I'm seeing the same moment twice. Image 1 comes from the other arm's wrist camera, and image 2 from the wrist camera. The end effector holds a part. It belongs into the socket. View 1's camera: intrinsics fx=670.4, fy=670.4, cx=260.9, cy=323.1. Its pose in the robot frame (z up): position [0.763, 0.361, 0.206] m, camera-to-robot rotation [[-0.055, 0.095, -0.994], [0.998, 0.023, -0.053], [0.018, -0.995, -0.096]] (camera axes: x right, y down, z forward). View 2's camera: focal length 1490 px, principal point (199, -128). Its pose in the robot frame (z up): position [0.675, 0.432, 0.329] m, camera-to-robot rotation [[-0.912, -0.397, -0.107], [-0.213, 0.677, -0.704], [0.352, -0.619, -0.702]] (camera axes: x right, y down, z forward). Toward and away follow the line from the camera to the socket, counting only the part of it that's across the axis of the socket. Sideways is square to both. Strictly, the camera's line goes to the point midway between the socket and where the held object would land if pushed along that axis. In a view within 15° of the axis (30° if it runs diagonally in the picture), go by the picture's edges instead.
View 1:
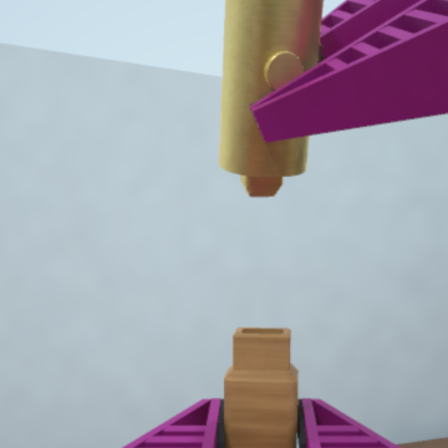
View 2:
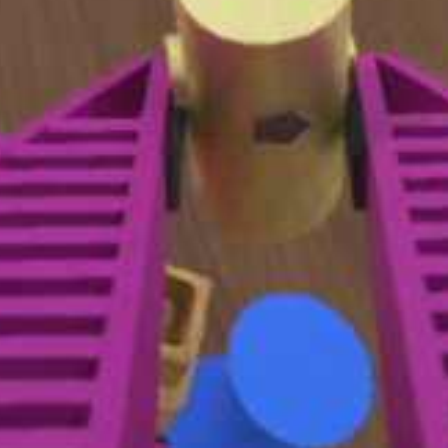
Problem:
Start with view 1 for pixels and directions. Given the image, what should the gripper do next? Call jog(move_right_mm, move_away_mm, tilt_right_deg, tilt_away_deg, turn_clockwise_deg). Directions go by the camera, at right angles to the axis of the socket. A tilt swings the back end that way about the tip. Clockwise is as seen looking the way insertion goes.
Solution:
jog(0.7, -2.6, -3, 18, 21)

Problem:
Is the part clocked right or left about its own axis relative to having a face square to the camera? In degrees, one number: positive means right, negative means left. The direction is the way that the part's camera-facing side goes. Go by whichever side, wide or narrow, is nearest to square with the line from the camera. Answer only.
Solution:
+18

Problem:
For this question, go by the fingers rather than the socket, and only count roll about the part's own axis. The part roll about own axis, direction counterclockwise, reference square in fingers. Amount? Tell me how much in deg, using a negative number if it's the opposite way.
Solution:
+9
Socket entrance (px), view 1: (262, 331)
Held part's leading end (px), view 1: (260, 194)
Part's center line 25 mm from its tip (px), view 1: (271, 41)
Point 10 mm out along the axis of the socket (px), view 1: (263, 275)
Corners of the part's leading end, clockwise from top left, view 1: (245, 191), (270, 191), (275, 196), (250, 197)
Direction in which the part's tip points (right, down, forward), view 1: [-0.07, 0.88, 0.48]
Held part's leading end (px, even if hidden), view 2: (265, 194)
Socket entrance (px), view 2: (168, 309)
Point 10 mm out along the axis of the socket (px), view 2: (195, 263)
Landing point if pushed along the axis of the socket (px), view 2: (193, 310)
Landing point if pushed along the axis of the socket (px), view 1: (258, 328)

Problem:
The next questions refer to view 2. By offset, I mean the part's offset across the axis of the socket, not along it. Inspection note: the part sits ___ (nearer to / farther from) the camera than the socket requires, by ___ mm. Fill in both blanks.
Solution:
Farther from, 1.5 mm

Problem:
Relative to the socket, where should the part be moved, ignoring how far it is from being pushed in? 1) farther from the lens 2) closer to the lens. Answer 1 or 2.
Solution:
2
